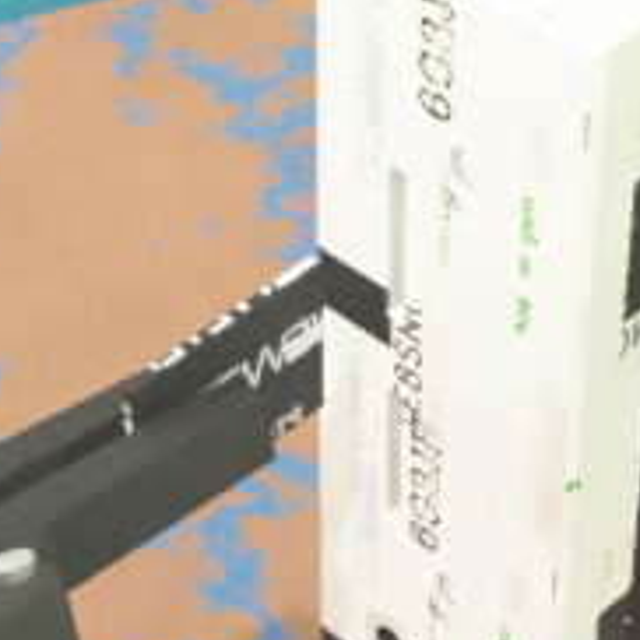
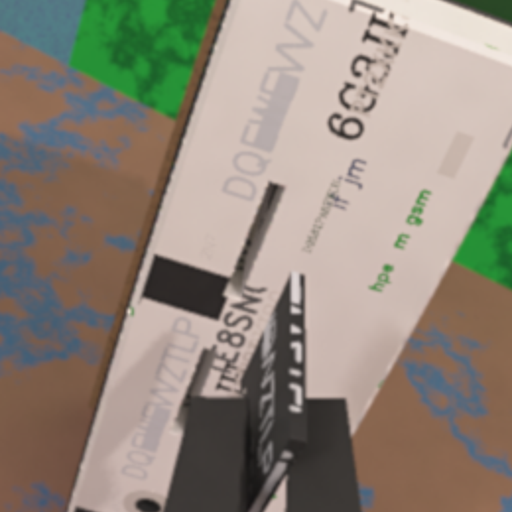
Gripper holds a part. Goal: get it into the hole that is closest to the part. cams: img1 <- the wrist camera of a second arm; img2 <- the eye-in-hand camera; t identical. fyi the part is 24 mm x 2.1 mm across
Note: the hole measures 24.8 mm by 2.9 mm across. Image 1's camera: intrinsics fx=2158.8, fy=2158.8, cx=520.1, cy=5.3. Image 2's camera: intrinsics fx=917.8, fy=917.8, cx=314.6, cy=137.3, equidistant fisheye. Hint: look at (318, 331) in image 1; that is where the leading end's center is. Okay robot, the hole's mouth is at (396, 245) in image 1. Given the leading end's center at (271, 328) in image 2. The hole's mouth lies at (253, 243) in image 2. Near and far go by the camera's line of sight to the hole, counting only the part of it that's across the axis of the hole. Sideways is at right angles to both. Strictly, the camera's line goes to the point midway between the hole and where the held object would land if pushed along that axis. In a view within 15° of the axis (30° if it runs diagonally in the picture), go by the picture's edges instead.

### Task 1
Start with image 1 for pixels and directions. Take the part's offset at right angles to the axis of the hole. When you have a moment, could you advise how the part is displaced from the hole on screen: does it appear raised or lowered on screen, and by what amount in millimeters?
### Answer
Lowered, 4.3 mm

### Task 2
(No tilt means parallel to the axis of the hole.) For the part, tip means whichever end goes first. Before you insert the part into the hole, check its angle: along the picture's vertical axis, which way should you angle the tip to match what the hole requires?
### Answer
Down

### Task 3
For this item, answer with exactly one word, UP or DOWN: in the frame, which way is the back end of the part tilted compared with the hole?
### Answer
DOWN

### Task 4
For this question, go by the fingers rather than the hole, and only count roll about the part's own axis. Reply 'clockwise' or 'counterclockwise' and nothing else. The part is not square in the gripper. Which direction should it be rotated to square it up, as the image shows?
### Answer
counterclockwise

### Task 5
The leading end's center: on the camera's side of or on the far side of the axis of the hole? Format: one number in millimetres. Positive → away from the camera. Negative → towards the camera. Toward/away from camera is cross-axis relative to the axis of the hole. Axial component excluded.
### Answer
-2.3

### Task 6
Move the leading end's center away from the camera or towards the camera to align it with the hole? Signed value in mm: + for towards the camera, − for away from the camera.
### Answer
-2.3
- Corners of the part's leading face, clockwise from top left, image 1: (311, 256), (323, 263), (325, 404), (314, 396)
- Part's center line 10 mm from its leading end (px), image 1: (263, 370)
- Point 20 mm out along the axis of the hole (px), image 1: (287, 311)
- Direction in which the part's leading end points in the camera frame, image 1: [0.63, -0.40, 0.67]
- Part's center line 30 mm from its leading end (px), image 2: (266, 483)
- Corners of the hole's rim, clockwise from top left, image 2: (268, 181), (285, 187), (239, 299), (224, 294)
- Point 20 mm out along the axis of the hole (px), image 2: (243, 318)
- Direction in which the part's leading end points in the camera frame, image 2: [-0.02, -0.51, 0.86]
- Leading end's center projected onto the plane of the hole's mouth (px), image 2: (278, 256)
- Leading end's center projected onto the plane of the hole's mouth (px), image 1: (421, 267)

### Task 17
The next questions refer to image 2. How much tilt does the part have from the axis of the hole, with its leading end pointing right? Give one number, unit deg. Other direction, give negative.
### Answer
-3

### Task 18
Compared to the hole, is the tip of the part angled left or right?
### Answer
Left.

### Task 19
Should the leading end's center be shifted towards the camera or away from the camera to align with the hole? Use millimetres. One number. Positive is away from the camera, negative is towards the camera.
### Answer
-2.2

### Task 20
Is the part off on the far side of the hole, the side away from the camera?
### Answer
Yes
